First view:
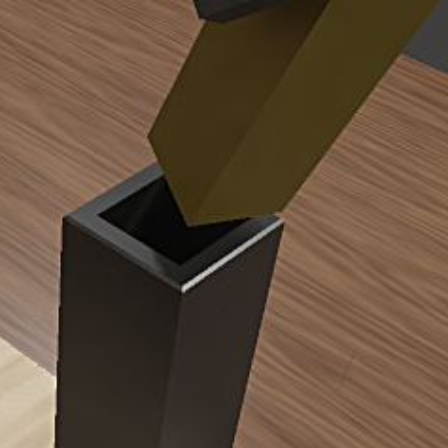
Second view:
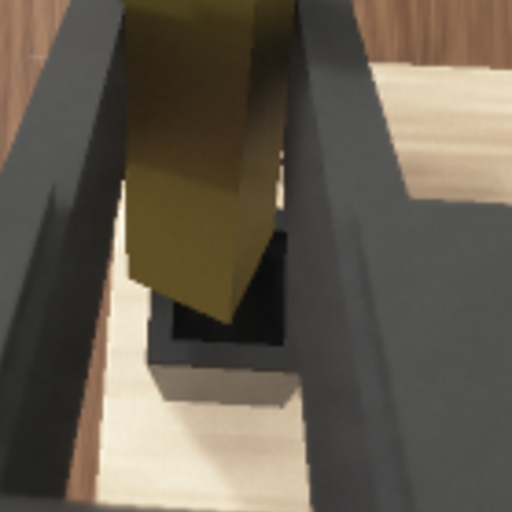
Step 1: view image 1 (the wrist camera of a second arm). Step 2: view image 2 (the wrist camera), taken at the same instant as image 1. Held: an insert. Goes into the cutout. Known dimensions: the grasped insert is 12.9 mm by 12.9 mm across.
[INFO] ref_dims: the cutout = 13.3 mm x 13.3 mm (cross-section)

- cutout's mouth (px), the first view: (174, 216)
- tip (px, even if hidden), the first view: (212, 177)
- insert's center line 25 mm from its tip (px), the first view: (314, 13)
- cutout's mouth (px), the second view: (229, 284)
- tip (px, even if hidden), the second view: (200, 258)
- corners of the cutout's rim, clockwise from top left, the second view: (177, 225), (286, 231), (284, 346), (171, 339)
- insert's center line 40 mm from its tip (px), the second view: (211, 49)
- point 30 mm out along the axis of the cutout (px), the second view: (232, 243)
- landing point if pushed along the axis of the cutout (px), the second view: (201, 264)
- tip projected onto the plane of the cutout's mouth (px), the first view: (206, 212)
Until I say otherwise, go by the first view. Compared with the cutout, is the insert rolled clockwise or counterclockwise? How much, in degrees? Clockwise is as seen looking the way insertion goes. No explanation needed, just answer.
clockwise, 22°
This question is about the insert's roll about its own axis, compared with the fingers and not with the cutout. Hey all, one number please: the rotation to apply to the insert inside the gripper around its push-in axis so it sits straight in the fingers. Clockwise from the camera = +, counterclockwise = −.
-22°
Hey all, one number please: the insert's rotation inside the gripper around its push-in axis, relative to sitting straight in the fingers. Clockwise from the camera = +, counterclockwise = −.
22°
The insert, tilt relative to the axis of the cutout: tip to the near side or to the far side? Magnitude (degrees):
far side, 13°
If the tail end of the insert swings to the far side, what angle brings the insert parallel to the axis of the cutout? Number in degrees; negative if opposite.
+13
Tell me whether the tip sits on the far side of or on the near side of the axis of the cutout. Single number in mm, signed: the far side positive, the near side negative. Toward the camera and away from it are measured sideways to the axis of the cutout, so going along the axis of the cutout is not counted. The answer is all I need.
+1.7
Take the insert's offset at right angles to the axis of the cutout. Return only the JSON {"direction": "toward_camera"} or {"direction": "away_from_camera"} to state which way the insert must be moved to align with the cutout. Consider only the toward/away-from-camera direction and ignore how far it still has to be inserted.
{"direction": "toward_camera"}
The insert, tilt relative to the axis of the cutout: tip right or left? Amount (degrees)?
left, 16°
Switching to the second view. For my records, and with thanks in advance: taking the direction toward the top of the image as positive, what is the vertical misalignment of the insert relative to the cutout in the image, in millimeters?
+2.4 mm
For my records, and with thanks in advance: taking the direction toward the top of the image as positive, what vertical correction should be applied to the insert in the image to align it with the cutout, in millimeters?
-2.4 mm
